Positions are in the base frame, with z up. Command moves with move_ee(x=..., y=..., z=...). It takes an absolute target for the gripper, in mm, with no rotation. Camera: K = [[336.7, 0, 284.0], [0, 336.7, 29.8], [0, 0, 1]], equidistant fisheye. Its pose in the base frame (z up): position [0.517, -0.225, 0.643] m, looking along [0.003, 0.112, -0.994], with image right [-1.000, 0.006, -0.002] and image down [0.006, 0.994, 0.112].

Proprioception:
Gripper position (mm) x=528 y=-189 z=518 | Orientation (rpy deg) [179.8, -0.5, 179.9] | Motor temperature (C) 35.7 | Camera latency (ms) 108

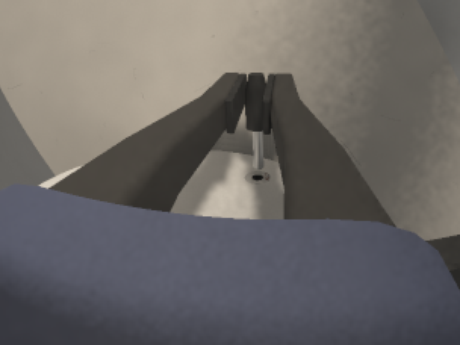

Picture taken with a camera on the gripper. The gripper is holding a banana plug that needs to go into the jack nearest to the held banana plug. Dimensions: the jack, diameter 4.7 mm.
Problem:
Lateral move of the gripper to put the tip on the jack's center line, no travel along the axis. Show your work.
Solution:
Now at x=528 y=-189 z=518
Move by x=0 y=0 z=4
x: 528 + 0 = 528
y: -189 + 0 = -189
z: 518 + 4 = 522
Answer: move_ee(x=528, y=-189, z=522)
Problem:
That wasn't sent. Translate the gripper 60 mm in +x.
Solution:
move_ee(x=588, y=-189, z=518)
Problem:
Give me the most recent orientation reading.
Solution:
[179.8, -0.5, 179.9]
